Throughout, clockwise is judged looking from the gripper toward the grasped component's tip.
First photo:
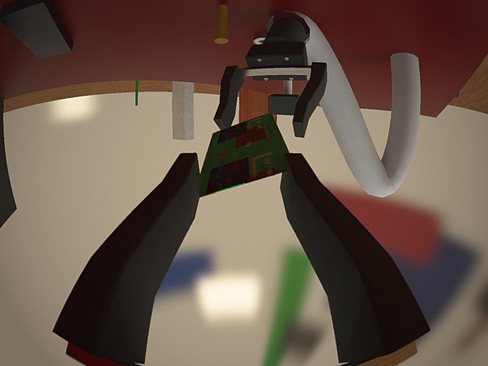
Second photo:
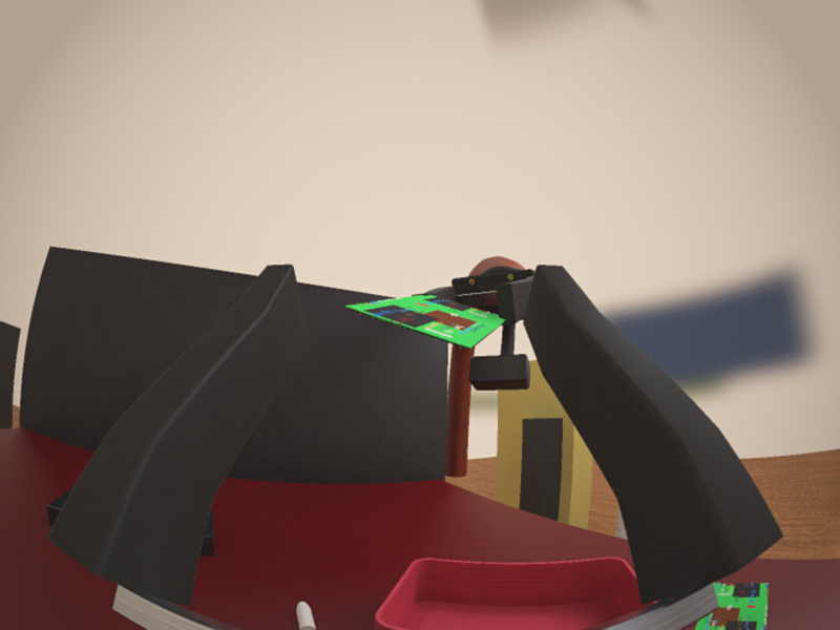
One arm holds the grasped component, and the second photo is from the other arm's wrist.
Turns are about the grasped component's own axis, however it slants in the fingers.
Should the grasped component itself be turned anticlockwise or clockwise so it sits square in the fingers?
clockwise

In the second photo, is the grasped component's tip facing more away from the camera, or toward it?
toward

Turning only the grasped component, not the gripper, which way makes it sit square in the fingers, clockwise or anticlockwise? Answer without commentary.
clockwise

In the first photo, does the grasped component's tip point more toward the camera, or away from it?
away
